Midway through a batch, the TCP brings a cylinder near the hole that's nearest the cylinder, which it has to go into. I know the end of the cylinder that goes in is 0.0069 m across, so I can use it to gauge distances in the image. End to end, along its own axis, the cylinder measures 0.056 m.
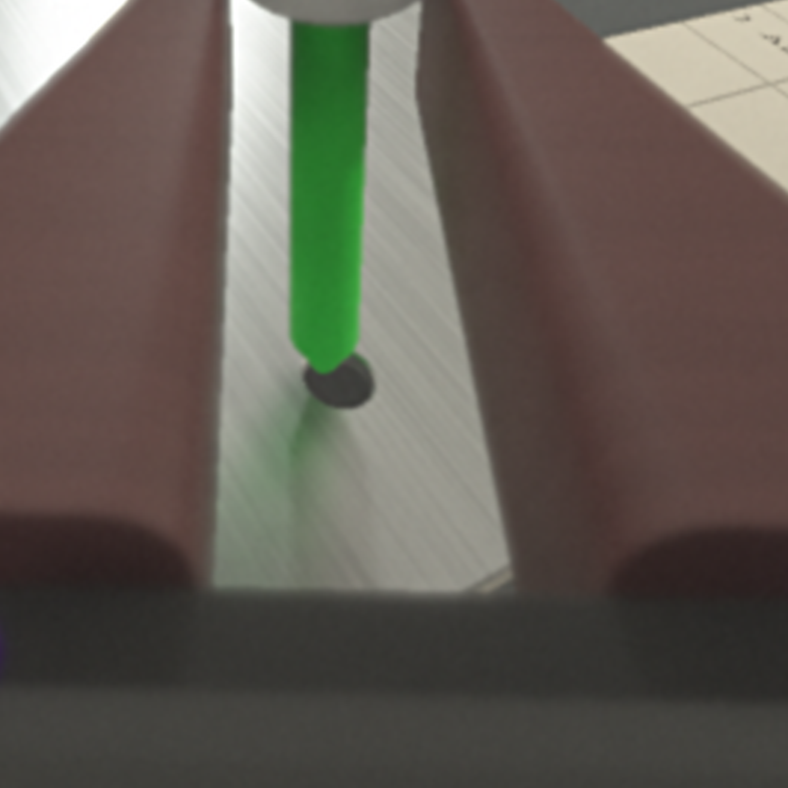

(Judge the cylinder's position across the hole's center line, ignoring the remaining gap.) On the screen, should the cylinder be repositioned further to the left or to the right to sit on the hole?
It should be repositioned further to the right.
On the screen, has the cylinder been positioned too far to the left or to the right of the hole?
It has been positioned too far to the left.
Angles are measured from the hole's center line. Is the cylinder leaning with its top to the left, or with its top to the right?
Top to the left
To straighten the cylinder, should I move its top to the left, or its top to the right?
Top to the right
